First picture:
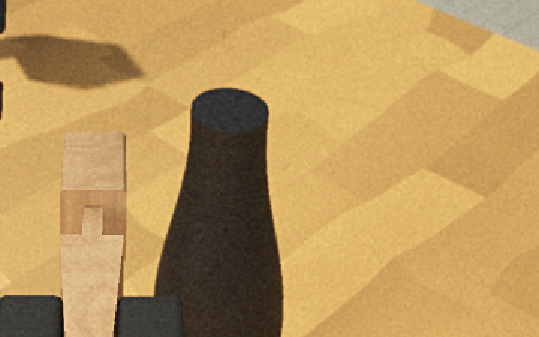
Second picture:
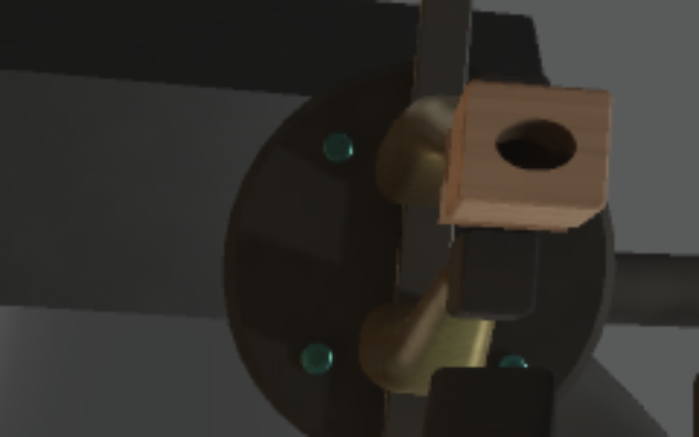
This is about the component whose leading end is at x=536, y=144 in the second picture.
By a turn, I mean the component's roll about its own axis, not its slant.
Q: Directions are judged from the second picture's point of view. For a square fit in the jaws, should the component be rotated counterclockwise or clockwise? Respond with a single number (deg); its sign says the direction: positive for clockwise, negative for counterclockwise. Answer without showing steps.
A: 0
